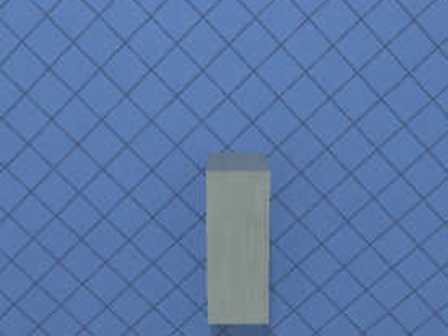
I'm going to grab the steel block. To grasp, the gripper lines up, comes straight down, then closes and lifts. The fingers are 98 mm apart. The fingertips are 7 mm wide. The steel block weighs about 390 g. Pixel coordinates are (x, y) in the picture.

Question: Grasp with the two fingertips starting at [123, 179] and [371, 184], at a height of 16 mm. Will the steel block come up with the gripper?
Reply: Yes
